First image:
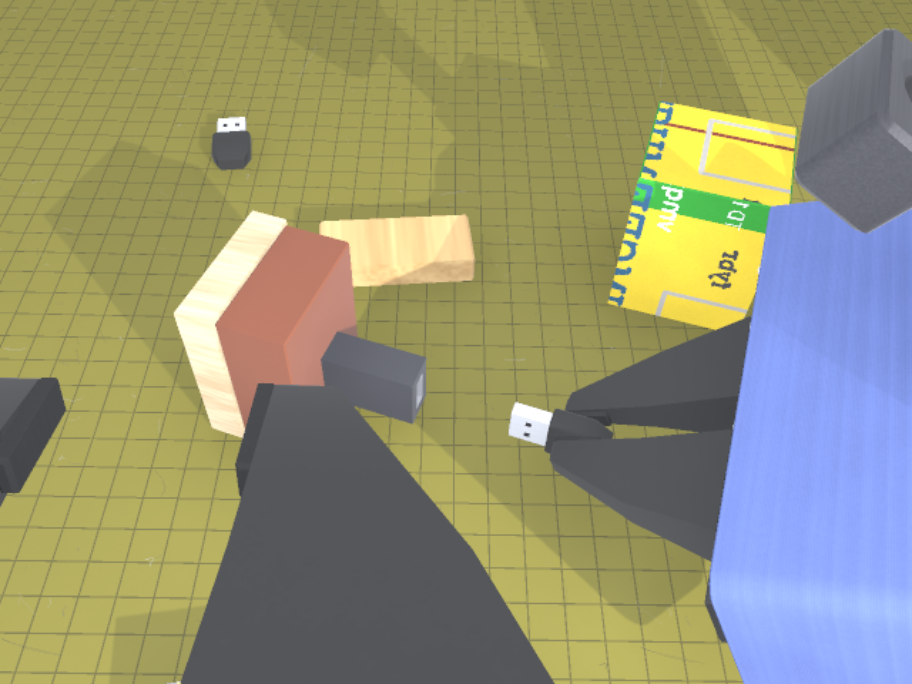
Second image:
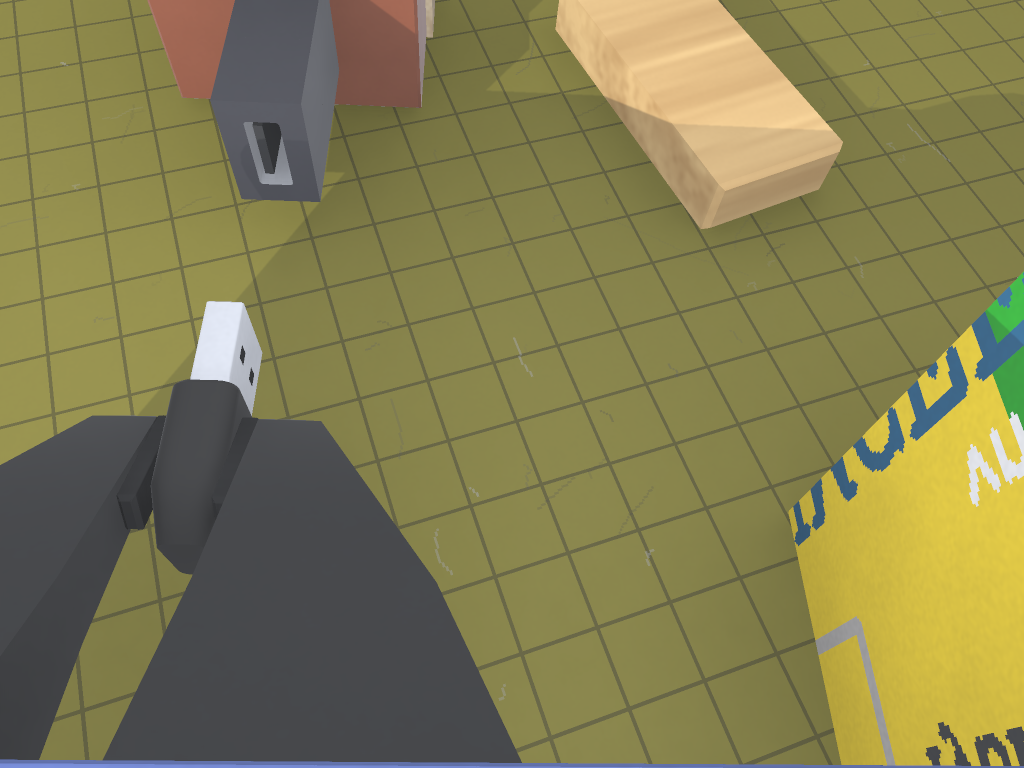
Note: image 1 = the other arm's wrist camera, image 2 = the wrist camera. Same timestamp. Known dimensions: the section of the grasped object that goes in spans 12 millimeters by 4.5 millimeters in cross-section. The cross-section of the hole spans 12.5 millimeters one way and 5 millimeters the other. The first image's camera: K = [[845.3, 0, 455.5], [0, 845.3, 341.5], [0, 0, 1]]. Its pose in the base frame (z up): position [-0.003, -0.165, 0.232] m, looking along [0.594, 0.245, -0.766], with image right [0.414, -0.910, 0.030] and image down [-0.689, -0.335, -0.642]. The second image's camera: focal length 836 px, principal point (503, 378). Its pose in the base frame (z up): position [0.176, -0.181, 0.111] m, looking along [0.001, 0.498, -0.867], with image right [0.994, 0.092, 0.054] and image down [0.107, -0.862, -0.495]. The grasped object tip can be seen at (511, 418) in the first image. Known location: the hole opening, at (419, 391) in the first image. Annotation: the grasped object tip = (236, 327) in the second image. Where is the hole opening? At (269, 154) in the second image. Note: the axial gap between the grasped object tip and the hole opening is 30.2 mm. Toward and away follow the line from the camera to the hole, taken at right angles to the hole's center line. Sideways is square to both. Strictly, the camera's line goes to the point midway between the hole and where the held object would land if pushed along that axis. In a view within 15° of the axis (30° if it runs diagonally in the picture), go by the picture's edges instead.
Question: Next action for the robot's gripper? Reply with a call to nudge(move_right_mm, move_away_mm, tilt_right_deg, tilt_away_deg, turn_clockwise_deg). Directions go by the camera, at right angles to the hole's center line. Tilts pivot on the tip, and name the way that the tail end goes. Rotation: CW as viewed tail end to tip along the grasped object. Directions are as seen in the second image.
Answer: nudge(0.0, 0.2, 0, 0, 0)

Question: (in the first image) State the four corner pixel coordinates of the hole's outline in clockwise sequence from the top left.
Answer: (422, 373), (422, 397), (416, 408), (416, 385)

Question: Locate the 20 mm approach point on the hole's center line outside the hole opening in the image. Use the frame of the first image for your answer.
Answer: (480, 409)

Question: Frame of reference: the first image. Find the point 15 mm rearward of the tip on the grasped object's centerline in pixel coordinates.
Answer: (559, 432)

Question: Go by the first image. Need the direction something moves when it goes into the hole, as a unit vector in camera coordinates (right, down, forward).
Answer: [-0.94, -0.27, 0.19]

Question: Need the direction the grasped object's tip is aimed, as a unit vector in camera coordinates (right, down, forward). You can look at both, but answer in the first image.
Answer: [-0.94, -0.27, 0.19]

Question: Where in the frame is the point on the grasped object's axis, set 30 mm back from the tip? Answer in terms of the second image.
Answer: (192, 555)

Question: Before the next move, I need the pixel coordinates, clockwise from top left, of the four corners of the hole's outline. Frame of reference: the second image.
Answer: (242, 121), (278, 123), (293, 185), (260, 183)

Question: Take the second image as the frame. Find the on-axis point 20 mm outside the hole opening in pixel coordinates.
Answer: (248, 264)

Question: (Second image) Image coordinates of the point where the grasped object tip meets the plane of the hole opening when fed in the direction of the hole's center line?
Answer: (269, 153)

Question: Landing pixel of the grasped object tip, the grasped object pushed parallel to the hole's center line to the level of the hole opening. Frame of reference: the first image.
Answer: (419, 390)
